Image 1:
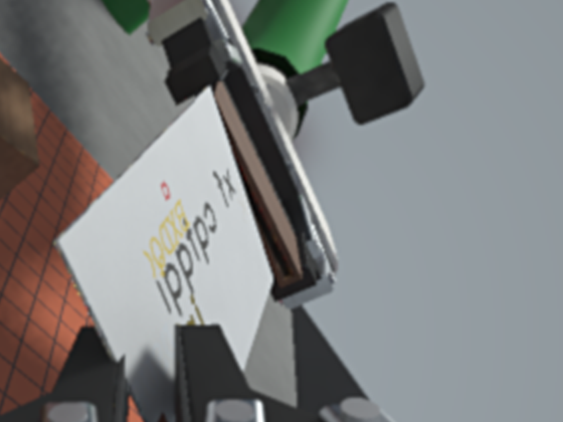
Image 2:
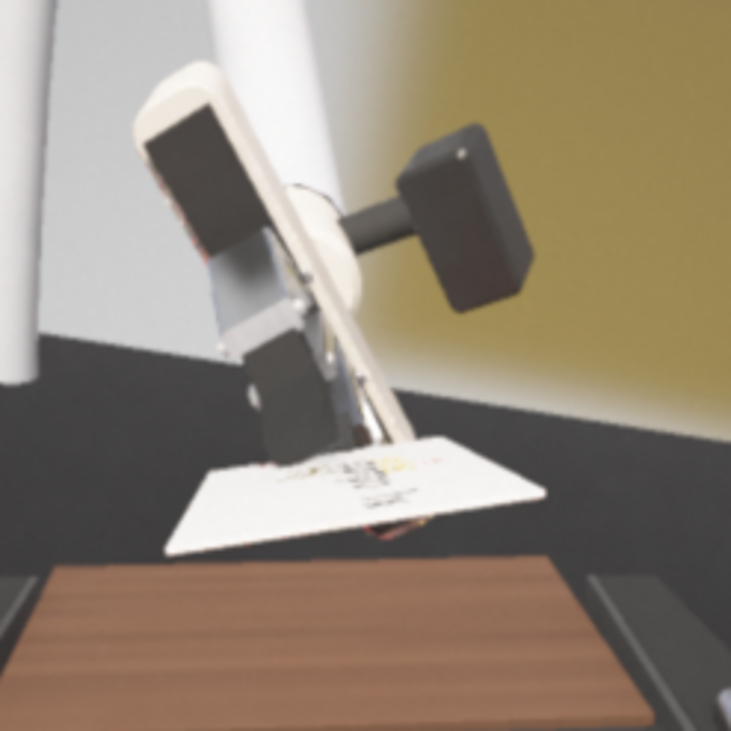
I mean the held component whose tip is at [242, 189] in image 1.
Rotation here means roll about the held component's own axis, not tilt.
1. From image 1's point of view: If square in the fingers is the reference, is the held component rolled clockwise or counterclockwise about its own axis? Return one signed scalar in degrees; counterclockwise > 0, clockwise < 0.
22
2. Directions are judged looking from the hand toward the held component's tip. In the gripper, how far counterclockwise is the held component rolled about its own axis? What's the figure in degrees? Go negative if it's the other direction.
22
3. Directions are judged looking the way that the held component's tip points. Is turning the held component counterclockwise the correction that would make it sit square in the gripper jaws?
no
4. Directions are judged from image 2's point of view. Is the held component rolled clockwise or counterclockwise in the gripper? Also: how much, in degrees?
clockwise, 22°
